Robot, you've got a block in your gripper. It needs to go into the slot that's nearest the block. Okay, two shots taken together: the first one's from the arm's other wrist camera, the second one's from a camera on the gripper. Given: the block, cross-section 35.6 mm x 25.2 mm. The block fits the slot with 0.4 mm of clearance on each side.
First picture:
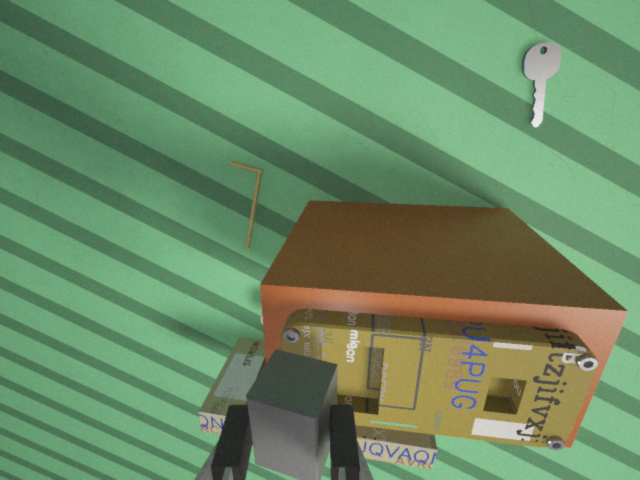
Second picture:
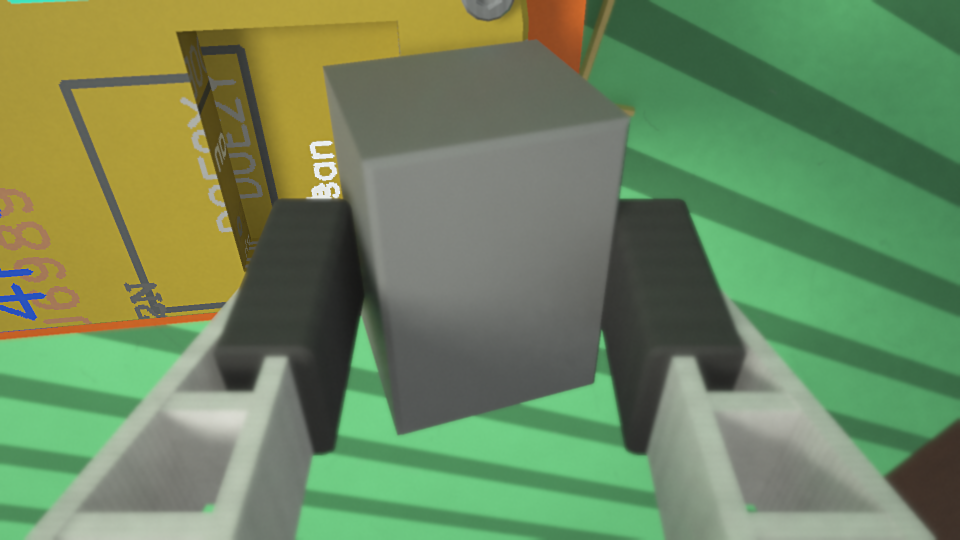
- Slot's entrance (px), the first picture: (349, 379)
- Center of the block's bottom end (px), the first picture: (307, 389)
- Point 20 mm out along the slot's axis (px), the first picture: (346, 421)
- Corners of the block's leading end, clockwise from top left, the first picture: (277, 349), (336, 363), (335, 426), (282, 410)
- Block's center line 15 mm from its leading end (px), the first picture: (293, 420)
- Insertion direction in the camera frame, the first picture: [0.14, -0.39, 0.91]
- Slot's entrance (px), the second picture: (312, 160)
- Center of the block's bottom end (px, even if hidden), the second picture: (439, 185)
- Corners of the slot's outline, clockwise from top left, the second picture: (175, 31), (397, 20), (416, 257), (244, 272)
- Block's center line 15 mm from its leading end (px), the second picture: (475, 249)
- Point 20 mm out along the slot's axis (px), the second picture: (303, 248)
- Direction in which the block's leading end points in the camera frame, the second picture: [-0.32, -0.57, 0.75]
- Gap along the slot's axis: 7.8 mm
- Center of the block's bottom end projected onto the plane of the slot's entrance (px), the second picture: (434, 156)
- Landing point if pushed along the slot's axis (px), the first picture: (310, 374)
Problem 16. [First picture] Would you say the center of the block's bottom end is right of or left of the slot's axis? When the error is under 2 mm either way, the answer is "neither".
Left
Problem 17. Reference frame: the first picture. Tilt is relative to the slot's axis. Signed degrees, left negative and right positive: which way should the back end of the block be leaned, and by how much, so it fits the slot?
+10°
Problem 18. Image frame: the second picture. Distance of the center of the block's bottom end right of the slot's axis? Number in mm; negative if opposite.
+16.6
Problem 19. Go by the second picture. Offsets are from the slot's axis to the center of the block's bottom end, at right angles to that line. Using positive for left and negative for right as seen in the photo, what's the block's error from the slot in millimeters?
-16.6 mm
